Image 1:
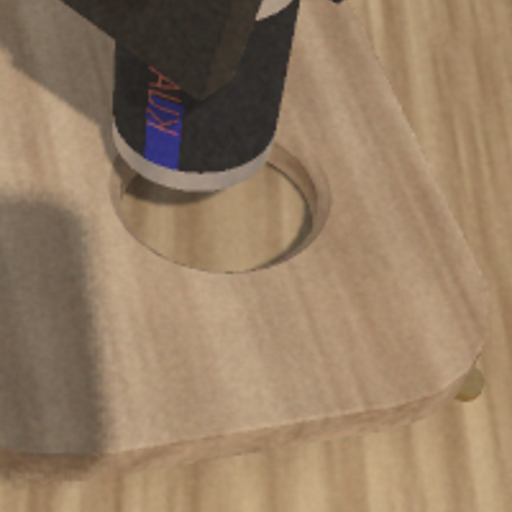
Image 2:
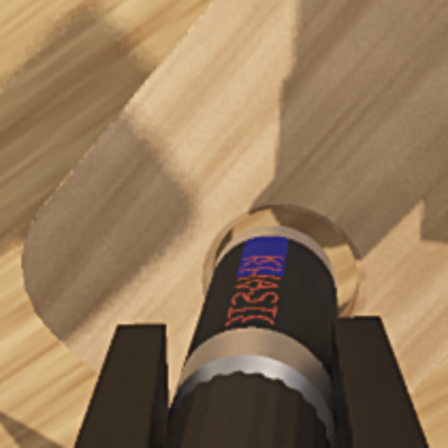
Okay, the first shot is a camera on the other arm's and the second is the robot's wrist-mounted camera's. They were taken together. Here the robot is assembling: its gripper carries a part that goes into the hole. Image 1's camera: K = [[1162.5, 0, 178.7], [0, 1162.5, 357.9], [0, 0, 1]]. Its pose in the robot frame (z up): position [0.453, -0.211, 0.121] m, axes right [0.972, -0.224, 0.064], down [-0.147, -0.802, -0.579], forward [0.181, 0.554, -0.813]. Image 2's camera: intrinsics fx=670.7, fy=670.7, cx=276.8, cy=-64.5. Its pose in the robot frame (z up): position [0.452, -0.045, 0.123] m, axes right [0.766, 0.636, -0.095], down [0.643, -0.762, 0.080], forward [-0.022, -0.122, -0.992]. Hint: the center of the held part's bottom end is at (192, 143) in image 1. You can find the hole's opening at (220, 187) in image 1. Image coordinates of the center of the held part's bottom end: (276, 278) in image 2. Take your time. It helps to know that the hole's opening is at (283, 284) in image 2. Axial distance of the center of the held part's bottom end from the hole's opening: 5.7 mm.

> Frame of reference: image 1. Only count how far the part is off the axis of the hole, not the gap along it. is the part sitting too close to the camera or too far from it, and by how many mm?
too far from the camera, 2 mm
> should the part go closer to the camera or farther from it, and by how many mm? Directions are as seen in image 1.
closer to the camera, 2 mm
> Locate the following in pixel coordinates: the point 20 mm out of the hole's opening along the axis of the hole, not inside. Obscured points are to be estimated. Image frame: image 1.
(235, 71)
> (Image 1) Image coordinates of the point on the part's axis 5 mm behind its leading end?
(195, 114)
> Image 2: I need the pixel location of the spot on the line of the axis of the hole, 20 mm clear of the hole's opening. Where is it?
(272, 363)
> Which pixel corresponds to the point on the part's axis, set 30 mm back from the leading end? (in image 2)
(253, 417)
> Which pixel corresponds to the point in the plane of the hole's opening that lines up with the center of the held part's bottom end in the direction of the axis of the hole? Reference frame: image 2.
(279, 259)
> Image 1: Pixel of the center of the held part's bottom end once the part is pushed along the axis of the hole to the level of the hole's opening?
(188, 173)
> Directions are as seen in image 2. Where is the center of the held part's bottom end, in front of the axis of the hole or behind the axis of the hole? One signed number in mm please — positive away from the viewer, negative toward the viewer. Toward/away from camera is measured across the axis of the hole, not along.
-5
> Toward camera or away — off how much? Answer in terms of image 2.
5 mm toward the camera.
